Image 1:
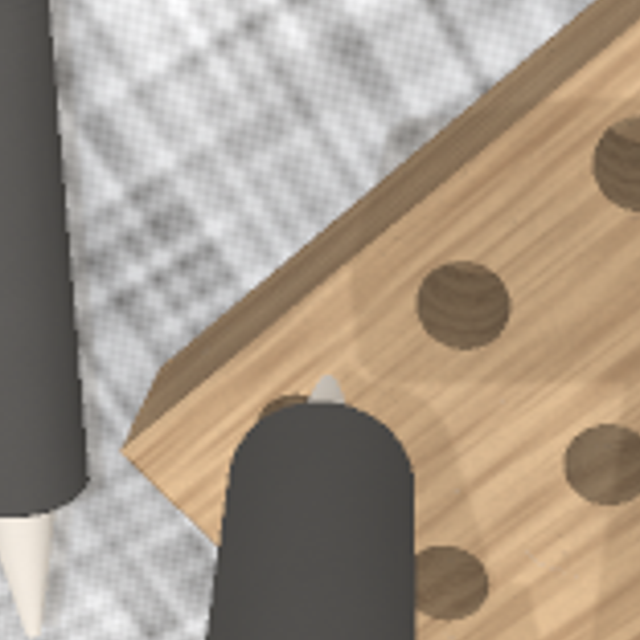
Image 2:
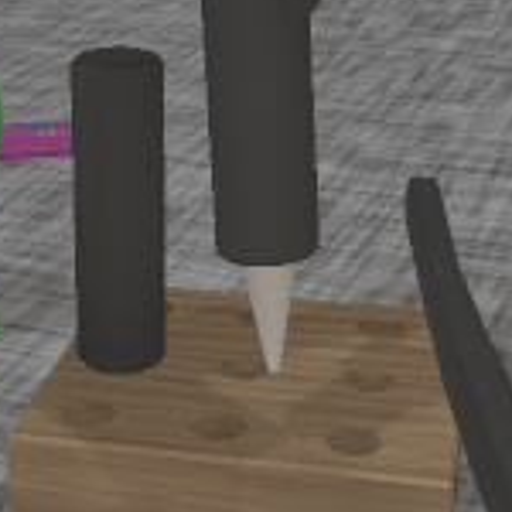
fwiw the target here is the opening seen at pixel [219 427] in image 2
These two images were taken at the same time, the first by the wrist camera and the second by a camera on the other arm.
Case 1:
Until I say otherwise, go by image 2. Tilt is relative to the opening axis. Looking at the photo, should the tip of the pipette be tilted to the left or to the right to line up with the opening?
To the left.
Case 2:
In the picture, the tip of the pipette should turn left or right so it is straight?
left
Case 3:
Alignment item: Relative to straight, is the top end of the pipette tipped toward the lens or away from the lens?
The top end is tipped 5.2° away from the lens.
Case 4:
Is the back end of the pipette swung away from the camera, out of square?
Yes
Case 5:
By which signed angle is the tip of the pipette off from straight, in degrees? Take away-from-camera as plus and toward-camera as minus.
-5.2°
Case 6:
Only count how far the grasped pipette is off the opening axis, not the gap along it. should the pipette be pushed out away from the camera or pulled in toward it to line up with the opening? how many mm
pushed out away from the camera, 9 mm
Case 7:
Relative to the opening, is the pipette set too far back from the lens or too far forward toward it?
Too far forward toward the lens, 9 mm.
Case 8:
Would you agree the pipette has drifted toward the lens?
Yes
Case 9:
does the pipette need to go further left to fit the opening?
yes
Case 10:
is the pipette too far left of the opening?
no
